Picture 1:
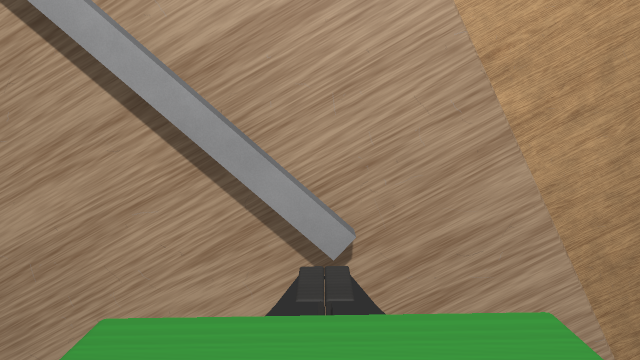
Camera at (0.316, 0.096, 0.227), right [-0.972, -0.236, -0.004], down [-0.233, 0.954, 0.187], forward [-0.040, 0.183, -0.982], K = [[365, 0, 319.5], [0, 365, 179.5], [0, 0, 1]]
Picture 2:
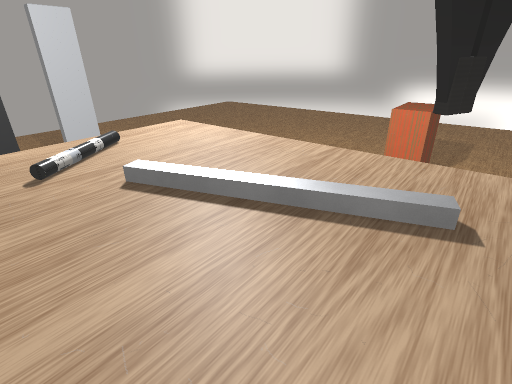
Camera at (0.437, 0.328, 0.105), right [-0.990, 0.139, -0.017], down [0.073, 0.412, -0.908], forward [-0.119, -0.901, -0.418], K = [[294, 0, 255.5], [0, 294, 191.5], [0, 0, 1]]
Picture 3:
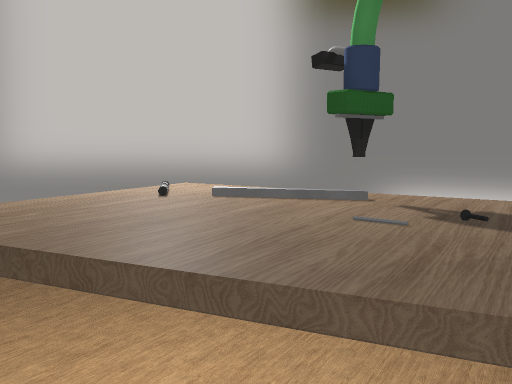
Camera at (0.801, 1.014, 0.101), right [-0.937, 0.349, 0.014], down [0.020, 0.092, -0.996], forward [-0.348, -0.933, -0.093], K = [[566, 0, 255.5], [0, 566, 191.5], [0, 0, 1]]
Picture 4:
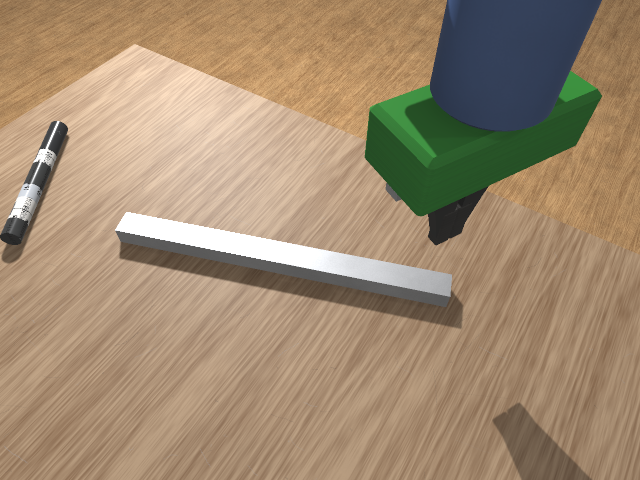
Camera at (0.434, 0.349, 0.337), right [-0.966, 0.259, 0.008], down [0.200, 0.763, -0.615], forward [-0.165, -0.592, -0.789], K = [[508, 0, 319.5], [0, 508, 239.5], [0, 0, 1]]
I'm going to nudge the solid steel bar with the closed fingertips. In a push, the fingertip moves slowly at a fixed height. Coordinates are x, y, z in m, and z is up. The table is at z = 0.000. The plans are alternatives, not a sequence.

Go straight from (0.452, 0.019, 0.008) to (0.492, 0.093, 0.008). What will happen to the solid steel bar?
It slides, and turns counterclockwise by about 15° (seen from above).

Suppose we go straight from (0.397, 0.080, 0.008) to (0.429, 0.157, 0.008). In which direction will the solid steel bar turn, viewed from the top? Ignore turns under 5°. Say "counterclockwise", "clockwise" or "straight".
counterclockwise

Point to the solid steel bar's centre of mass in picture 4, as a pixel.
(279, 257)

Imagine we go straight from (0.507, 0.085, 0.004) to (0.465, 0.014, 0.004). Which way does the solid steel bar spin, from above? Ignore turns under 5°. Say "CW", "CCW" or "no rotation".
CW

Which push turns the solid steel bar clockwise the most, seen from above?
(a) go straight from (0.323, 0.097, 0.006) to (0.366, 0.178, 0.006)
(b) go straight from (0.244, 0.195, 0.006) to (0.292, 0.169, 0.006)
(a)

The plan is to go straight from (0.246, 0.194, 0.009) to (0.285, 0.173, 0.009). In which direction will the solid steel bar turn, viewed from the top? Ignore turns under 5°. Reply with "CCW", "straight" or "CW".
straight
